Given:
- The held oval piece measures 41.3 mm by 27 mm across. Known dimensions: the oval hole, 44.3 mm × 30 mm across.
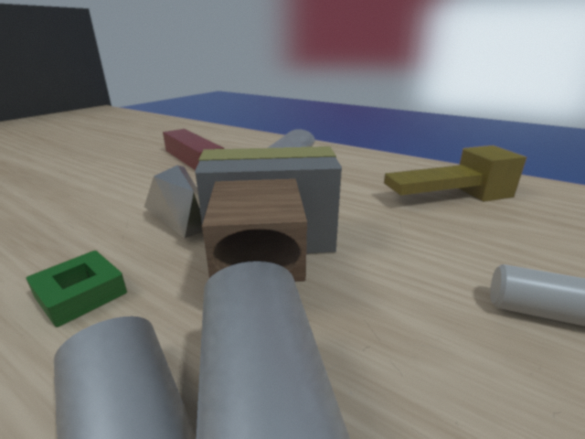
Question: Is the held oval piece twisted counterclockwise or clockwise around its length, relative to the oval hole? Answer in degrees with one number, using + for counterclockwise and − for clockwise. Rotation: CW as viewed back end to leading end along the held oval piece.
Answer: 0
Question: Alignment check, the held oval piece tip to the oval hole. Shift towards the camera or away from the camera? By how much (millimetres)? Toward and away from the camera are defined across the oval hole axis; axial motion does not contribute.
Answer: Towards, 3.4 mm
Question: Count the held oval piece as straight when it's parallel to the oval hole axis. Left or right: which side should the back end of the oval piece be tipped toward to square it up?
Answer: Left
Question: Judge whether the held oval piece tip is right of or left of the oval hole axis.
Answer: Left
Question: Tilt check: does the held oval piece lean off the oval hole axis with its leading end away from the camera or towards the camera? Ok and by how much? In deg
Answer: Away, 3 deg
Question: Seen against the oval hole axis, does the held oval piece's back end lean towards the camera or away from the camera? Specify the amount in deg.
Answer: Towards, 3 deg
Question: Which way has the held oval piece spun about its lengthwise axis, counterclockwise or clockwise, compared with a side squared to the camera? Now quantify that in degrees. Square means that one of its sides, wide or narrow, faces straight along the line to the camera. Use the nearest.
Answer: Clockwise, 4 deg
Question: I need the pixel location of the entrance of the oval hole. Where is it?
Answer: (257, 255)
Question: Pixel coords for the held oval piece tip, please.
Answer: (249, 287)
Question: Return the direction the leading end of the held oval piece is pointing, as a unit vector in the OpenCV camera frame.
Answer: [-0.20, -0.41, 0.89]
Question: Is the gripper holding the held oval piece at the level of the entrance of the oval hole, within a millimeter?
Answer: No
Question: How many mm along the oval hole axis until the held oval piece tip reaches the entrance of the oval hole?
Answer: 21.3 mm
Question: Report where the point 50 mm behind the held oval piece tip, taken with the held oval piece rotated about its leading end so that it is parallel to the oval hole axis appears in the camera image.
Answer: (246, 382)
